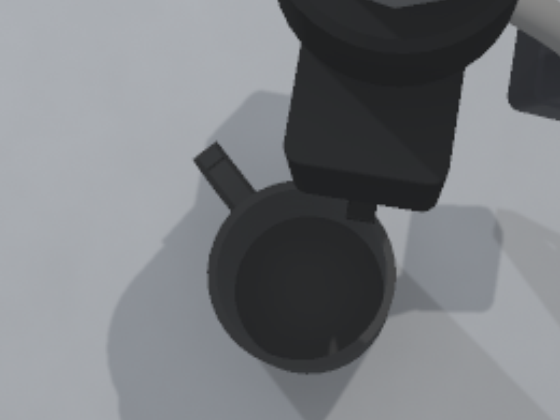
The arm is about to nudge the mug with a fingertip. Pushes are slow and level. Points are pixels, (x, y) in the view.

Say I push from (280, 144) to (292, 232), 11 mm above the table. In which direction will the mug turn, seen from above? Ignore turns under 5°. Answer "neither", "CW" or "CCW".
neither
